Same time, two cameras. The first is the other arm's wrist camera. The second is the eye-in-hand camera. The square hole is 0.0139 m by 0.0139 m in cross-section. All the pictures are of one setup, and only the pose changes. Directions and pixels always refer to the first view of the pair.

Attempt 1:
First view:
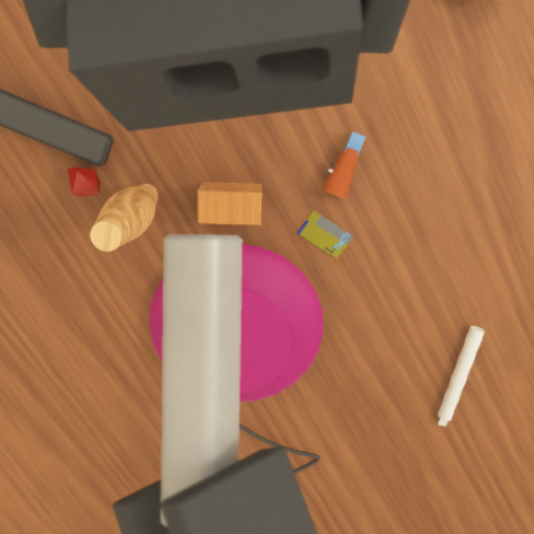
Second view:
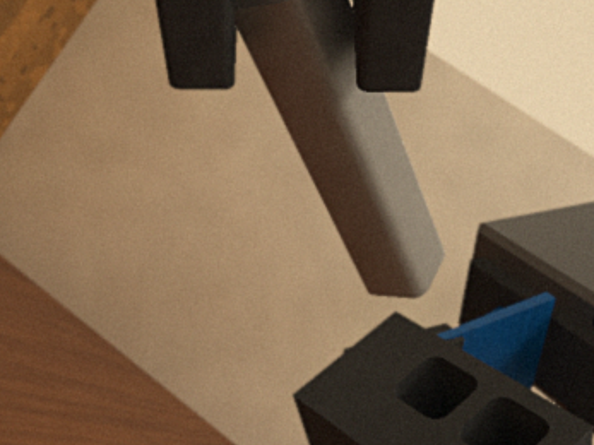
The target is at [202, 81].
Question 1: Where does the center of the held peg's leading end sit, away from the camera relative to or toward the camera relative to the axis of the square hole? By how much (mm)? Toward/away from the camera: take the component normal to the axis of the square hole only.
2 mm away
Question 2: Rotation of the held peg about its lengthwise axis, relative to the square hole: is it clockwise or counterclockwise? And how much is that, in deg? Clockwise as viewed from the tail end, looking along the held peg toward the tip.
20° counterclockwise
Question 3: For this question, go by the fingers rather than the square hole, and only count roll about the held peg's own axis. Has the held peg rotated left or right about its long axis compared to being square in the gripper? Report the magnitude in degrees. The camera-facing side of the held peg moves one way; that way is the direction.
28° right
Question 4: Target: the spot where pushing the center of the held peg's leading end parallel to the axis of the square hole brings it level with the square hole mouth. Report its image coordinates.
[194, 85]

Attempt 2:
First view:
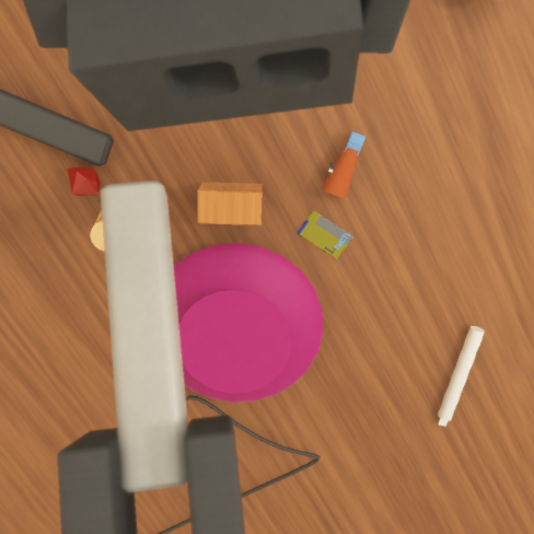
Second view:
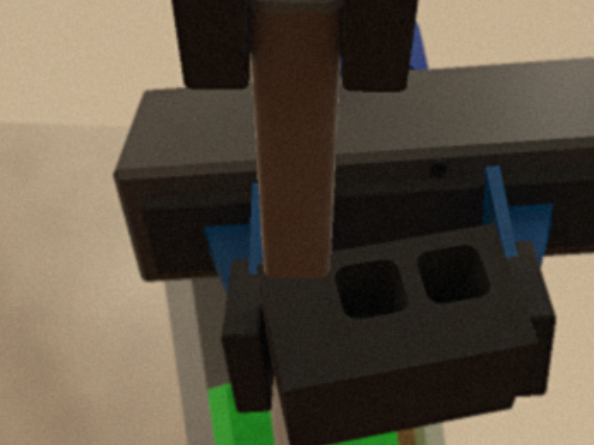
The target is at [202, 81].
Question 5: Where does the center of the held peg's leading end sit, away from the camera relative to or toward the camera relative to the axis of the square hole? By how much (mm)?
7 mm away
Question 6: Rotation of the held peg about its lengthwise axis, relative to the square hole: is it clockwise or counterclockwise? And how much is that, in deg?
11° clockwise
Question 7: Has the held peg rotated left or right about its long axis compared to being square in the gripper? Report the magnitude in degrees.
0°
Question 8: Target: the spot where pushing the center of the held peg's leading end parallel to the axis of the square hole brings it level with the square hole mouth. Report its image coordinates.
[130, 97]

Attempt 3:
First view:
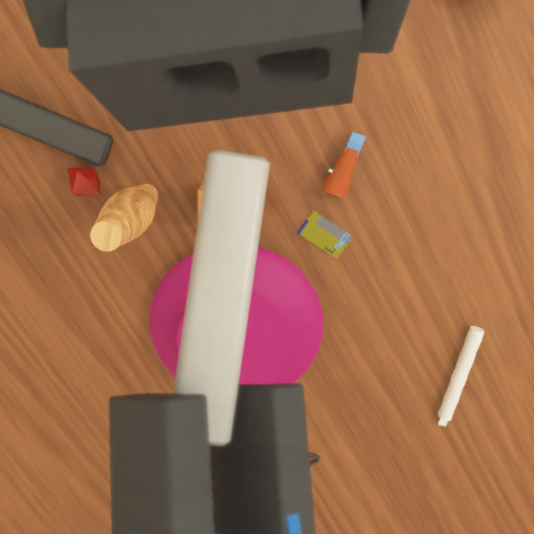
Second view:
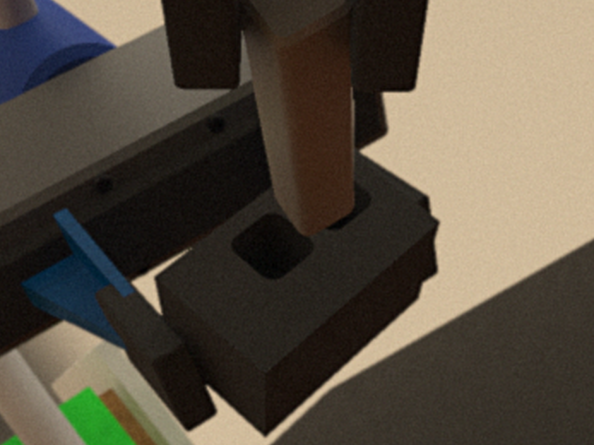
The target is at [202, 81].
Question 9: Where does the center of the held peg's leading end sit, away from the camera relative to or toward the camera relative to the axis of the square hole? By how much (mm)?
5 mm away
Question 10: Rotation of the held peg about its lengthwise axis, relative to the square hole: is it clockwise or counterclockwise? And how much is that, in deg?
14° clockwise
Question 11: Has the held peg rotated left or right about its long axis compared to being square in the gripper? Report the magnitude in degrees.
32° left
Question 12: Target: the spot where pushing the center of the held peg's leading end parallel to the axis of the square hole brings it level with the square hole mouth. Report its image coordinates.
[232, 90]

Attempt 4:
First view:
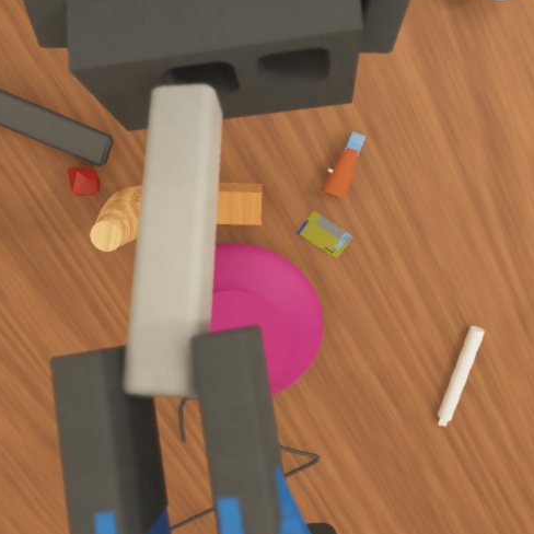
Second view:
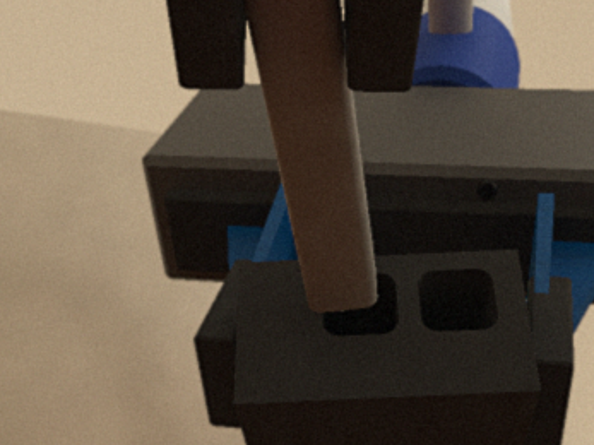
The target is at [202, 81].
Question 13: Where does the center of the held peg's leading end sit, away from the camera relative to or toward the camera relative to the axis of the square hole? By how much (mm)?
0 mm
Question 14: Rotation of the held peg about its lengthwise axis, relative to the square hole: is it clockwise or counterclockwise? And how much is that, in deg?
0°
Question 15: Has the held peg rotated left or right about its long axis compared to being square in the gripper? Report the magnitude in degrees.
1° right
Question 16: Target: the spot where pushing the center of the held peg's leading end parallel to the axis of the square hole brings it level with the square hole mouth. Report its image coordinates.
[187, 82]

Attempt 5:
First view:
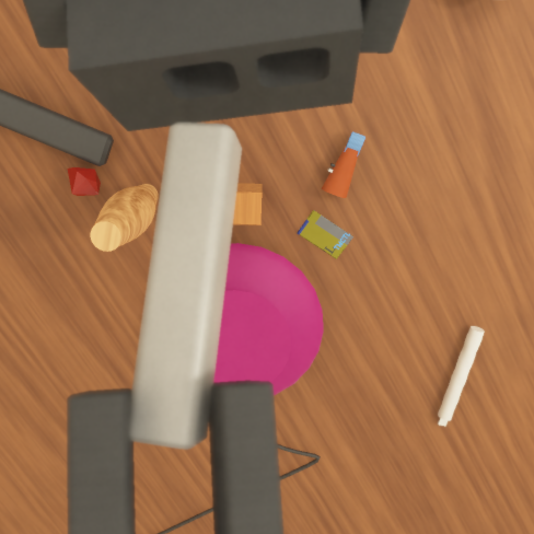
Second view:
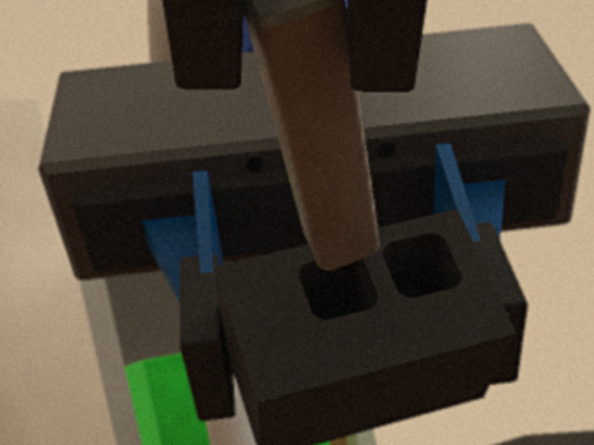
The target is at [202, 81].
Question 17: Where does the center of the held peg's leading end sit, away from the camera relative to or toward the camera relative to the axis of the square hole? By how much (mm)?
2 mm toward
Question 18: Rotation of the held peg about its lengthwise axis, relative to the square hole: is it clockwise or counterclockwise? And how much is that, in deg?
2° counterclockwise
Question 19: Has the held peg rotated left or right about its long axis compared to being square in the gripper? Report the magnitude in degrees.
19° left
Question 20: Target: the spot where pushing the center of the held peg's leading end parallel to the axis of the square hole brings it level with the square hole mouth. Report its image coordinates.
[203, 75]

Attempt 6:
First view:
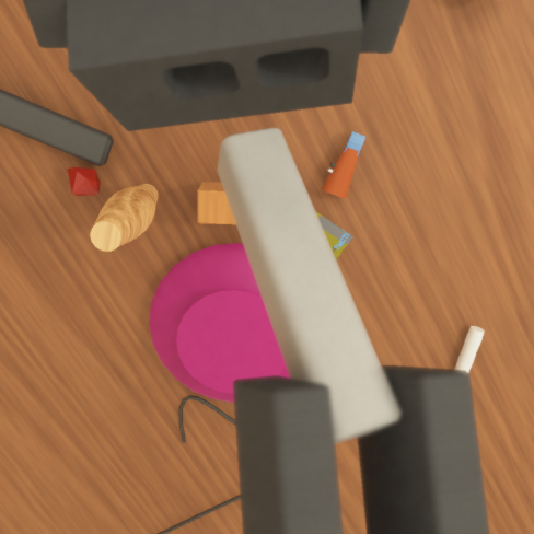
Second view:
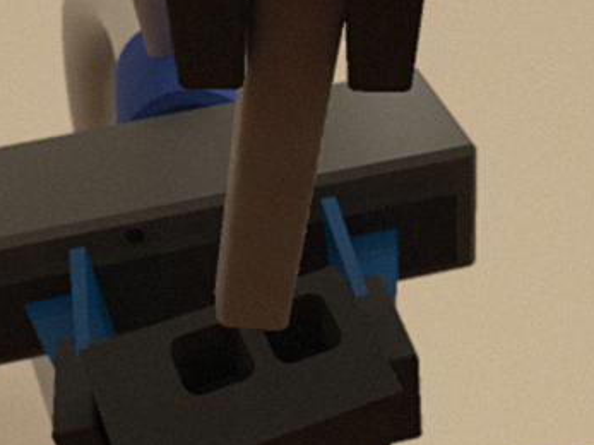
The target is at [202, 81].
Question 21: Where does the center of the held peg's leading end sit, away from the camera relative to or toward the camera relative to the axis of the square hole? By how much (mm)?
1 mm away
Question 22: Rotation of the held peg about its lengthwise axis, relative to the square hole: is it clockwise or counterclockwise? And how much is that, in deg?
18° clockwise
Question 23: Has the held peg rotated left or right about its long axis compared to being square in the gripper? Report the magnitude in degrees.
6° left
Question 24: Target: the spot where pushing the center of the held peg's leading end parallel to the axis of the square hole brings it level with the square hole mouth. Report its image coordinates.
[242, 81]
